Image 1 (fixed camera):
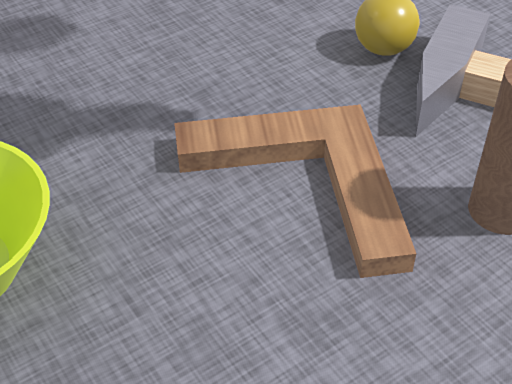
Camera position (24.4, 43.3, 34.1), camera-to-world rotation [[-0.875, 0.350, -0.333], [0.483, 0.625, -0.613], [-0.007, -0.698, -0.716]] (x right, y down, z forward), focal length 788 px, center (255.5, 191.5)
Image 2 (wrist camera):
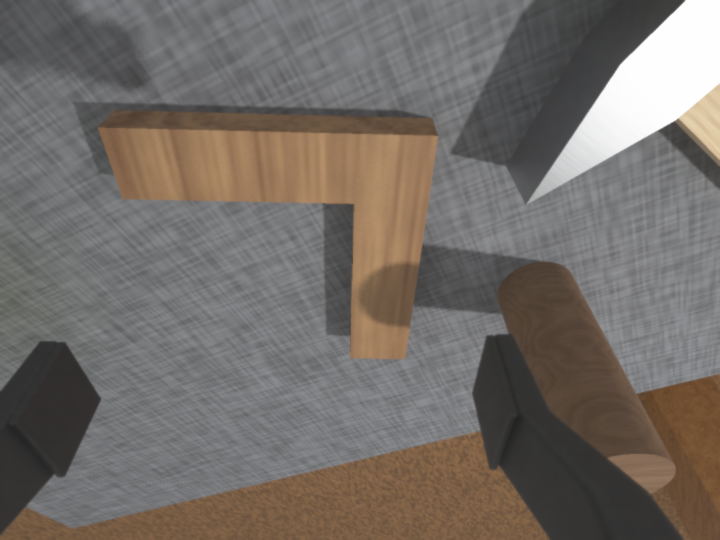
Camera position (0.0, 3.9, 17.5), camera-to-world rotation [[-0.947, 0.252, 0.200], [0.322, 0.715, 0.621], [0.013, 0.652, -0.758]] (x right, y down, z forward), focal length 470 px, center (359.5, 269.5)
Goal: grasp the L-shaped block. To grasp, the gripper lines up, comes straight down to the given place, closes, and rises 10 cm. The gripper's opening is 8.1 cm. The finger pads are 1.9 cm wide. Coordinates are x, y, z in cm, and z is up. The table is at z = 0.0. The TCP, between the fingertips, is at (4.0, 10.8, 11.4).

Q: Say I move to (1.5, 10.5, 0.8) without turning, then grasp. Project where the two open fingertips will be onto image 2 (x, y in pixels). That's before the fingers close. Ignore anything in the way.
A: (262, 112) and (486, 109)

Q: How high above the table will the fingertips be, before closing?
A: 0.8 cm

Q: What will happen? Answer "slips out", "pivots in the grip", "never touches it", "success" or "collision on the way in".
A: collision on the way in
